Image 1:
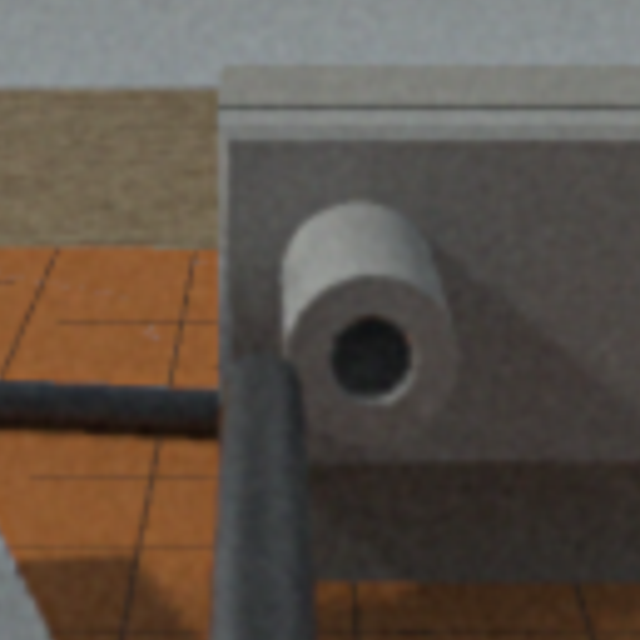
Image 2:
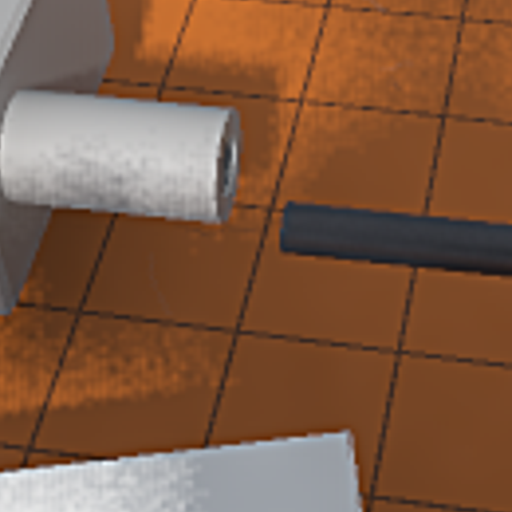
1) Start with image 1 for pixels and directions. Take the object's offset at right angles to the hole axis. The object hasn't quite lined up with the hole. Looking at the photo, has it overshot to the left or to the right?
It has overshot to the left.
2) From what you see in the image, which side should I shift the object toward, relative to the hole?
The right
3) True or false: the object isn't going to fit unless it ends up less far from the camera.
False
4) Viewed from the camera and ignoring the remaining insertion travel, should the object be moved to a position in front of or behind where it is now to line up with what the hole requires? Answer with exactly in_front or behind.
behind
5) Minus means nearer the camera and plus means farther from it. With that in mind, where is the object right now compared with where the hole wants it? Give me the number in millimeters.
-1 mm
